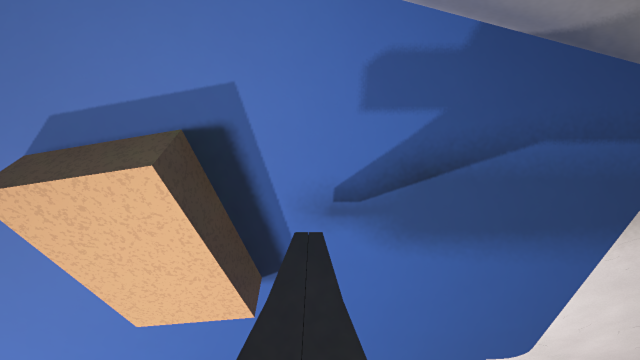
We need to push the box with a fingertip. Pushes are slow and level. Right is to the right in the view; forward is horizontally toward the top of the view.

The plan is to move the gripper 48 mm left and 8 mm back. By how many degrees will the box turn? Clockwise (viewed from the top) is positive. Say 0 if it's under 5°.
0

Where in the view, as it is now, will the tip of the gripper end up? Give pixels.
(190, 249)

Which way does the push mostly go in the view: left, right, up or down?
left

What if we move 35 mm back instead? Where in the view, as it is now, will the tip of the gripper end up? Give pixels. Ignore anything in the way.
(311, 285)

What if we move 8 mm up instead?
(308, 254)
